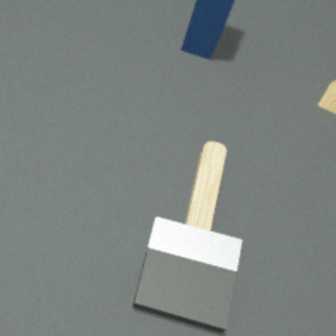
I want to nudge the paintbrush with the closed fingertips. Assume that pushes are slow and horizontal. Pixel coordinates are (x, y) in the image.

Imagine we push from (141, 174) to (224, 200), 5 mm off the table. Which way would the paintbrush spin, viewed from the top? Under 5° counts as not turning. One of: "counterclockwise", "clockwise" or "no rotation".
clockwise

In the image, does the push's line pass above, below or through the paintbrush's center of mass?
Above it

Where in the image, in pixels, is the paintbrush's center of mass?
(193, 245)
